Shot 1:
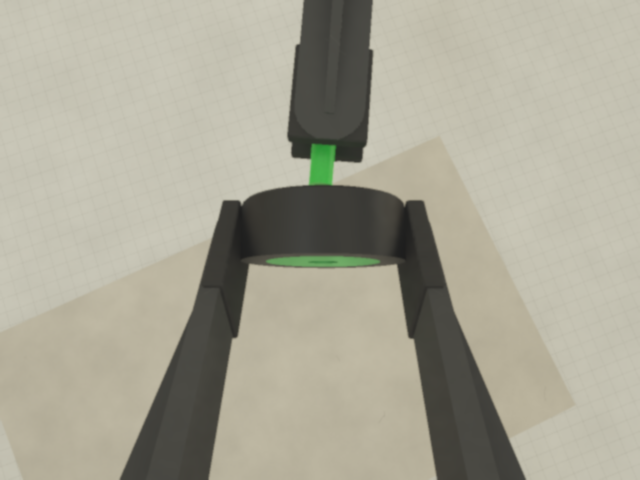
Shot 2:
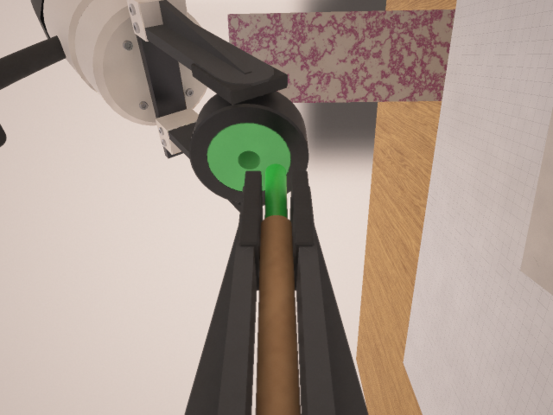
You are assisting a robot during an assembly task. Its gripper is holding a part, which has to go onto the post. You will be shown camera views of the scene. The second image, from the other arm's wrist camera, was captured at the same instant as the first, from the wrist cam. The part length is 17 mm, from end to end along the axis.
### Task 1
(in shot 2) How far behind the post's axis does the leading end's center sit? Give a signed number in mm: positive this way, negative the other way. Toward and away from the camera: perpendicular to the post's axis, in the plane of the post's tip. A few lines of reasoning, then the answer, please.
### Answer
Shot 2: leading end at [249, 160], post at [275, 171]
Shot 1: leading end at [323, 205], post at [320, 185]
Let g be the gap along the axis, d the offset away from shot 2's camera, and s the offset to the right in shot 2
s ≈ -10.3 mm
In shot 2 it looks 4.6 mm out along the axis: 0.65 g - 0.76 d - 0.04 s = 4.6
In shot 1 it looks 5.6 mm out along the axis: 0.96 g - 0.02 d + 0.27 s = 5.6
Solving: g = 8.8 mm, d = 2.0 mm
Answer: 2.0

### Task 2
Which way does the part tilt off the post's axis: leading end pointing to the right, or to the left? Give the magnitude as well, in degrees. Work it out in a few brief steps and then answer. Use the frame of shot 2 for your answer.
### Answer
Leading end at [249, 160]
10 mm back along its center line: [250, 146]
If it were straight, that would be at [250, 145]
The difference has a component of 0.2 px to the right
At about 2.43 px/mm, that's 0.2 / 2.43 = 0.1 mm
Its tail end leans asin(0.1 / 10) = 1° that way, so its leading end points to the left
Answer: Left, 1°

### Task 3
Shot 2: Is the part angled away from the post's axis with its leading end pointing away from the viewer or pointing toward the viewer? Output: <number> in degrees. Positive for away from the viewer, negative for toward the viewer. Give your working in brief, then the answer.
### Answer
Leading end at [249, 160]
10 mm back along its center line: [250, 146]
If it were straight, that would be at [250, 145]
The difference has a component of 1.5 px away from the viewer
At about 1.96 px/mm, that's 1.5 / 1.96 = 0.8 mm
Its tail end leans asin(0.8 / 10) = 5° that way, so its leading end points toward the viewer
Answer: -5

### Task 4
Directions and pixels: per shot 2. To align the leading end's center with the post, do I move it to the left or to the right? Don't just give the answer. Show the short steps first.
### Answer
Leading end at [249, 160], post at [275, 171]
Gap along the axis ≈ 8.7 mm
Pushed straight on, it lands at [248, 175]
Its miss has a component of 27.5 px to the left
Scale that way ≈ 2.66 px/mm
Offset = 27.5 / 2.66 = 10.3 mm
Answer: Right

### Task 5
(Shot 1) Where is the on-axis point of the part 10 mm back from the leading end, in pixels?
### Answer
[323, 238]

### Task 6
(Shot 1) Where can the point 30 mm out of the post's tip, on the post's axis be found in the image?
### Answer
[312, 278]

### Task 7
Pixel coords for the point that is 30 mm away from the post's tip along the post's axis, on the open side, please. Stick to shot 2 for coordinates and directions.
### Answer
[275, 126]

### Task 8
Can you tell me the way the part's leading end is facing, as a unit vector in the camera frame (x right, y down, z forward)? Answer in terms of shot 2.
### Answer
[0.00, 0.67, -0.74]

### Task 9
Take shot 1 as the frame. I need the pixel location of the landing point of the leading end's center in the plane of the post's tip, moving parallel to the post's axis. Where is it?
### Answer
[325, 176]

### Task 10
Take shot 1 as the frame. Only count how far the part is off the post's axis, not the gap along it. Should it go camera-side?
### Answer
No.
